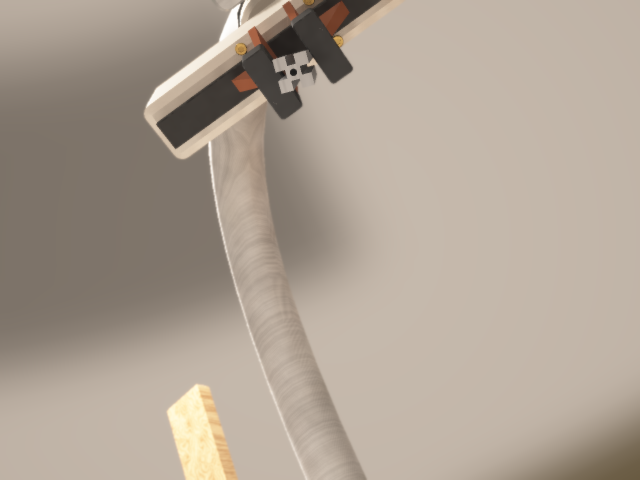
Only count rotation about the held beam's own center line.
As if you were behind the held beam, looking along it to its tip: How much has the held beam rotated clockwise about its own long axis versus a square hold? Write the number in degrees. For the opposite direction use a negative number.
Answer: -20
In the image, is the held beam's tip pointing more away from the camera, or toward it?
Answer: toward
